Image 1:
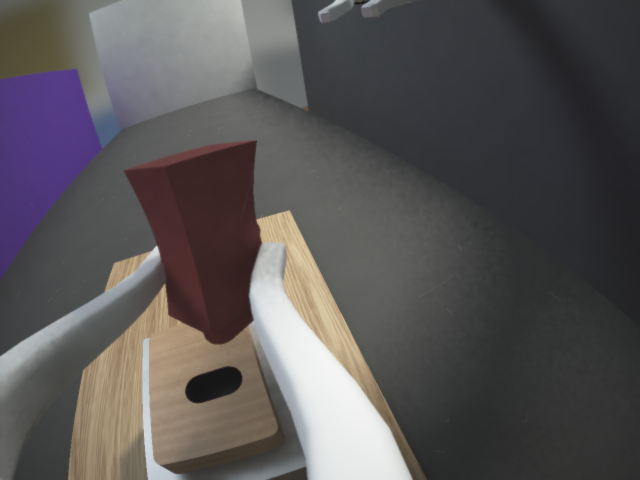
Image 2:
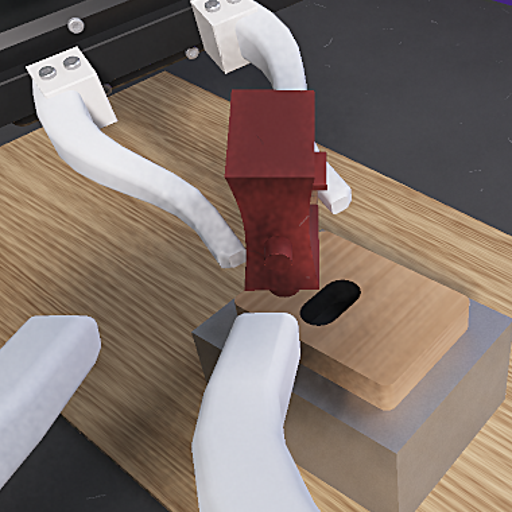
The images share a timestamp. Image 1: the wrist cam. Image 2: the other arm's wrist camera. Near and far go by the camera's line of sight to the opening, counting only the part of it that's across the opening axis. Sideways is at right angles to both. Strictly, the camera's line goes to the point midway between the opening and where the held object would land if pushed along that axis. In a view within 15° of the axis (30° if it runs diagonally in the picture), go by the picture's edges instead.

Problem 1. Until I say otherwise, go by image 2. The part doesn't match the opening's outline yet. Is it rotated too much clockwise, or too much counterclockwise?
It's rotated too much counterclockwise.
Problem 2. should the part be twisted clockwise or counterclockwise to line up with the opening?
clockwise
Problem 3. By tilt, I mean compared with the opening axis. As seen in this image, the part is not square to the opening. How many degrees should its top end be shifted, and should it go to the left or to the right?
3 degrees, to the left
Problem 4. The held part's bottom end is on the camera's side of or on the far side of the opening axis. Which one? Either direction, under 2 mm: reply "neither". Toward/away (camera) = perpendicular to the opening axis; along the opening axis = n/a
camera's side
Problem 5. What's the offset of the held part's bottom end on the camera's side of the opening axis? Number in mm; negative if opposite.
13.1
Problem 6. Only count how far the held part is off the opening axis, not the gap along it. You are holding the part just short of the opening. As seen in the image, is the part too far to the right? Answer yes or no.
No
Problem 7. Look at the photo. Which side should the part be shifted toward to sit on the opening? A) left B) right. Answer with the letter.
B
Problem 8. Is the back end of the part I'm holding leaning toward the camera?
Yes.
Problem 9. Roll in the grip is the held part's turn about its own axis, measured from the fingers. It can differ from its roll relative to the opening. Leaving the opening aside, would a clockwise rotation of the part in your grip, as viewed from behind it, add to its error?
Yes
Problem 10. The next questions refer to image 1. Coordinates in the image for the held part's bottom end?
[232, 325]
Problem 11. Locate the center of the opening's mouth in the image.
[213, 384]
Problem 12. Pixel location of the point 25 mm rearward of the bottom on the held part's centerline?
[213, 259]
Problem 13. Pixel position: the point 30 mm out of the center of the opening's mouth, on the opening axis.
[180, 339]
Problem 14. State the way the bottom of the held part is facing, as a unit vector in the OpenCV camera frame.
[0.10, 0.91, 0.40]
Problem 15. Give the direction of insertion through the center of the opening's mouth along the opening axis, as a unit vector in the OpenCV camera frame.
[0.13, 0.81, 0.58]
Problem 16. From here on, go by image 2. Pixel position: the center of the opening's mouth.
[330, 302]
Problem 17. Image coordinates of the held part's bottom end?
[285, 269]
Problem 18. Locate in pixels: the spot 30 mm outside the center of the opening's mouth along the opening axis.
[323, 235]
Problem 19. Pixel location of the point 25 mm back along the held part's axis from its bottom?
[279, 216]
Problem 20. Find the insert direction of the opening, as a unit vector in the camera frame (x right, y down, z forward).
[0.00, 0.72, 0.70]
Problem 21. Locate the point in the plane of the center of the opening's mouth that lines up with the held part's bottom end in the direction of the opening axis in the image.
[295, 333]
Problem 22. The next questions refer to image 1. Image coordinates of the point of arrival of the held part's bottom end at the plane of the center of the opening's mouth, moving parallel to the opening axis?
[255, 370]
